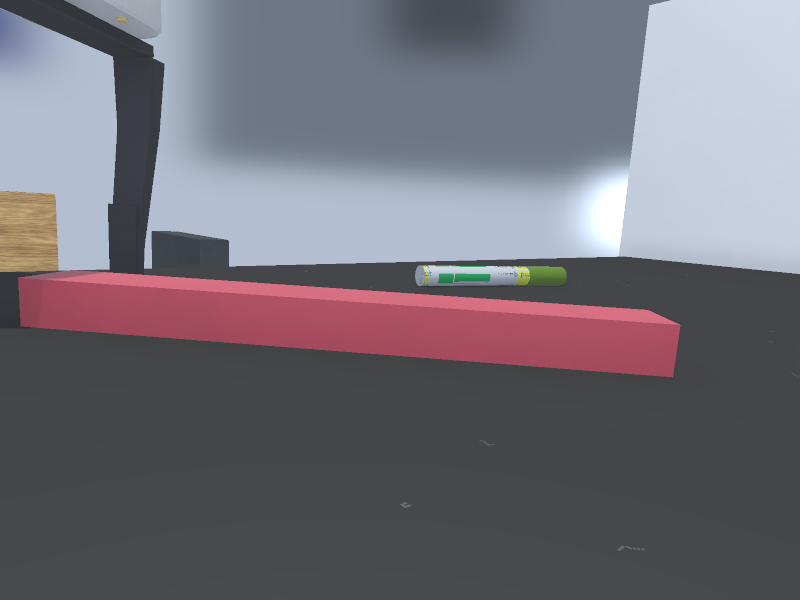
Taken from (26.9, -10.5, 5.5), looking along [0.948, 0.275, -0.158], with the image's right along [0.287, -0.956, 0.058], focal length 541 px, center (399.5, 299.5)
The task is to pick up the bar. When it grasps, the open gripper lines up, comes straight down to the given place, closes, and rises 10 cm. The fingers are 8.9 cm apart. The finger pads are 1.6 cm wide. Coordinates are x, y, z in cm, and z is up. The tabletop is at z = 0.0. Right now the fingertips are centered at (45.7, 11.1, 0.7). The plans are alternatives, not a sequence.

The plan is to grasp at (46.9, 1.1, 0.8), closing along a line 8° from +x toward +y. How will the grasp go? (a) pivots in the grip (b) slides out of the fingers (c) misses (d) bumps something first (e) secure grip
e

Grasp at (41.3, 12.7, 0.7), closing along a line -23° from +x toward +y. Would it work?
No.

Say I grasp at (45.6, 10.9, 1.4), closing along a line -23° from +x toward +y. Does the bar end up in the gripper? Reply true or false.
false

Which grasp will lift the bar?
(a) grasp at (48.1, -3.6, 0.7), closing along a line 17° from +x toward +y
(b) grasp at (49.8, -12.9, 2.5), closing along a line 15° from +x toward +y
(a)

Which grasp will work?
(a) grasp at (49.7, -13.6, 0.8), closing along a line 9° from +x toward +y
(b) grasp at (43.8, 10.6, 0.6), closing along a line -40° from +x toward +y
(a)

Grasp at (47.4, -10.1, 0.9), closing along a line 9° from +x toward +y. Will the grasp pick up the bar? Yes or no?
Yes

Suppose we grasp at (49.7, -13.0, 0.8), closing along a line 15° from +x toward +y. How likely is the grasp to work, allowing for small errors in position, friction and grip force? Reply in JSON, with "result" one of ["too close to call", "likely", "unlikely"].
{"result": "likely"}

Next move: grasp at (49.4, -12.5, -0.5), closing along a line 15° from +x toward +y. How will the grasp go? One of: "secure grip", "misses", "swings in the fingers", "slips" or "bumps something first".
bumps something first
